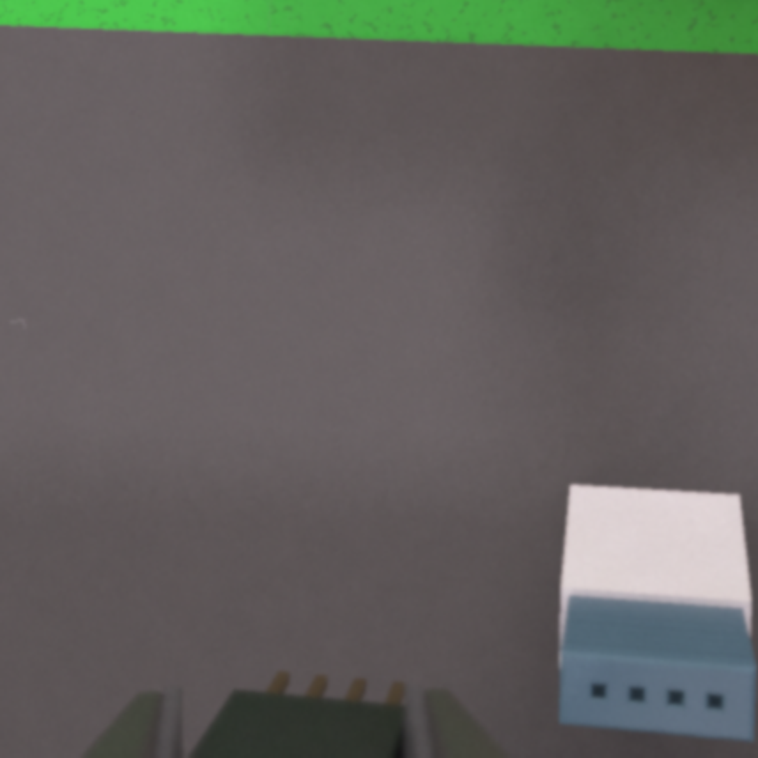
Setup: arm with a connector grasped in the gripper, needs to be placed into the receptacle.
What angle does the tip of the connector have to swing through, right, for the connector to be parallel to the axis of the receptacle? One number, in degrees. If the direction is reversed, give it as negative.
0
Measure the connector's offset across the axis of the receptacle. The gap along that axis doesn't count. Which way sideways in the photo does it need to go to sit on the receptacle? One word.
right
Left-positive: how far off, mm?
27.8 mm
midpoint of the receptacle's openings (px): [656, 697]
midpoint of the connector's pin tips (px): [341, 682]
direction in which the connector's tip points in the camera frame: [0.22, -0.10, 0.97]
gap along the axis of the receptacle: 10.6 mm
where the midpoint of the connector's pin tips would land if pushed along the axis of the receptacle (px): [361, 640]
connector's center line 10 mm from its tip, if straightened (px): [318, 727]
